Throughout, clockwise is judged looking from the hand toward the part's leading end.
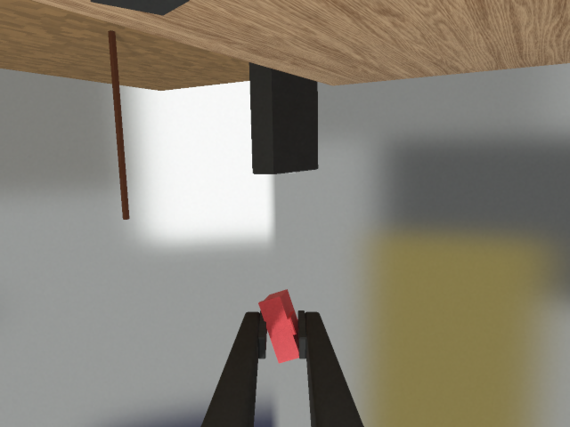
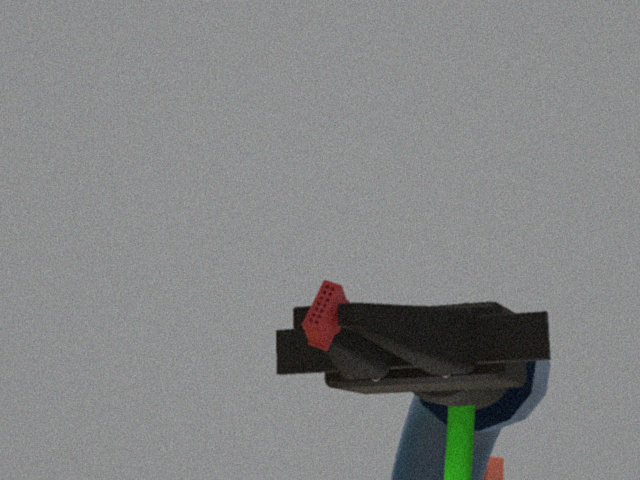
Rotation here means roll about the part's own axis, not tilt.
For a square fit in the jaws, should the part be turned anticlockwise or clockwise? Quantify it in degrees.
Clockwise, 19°
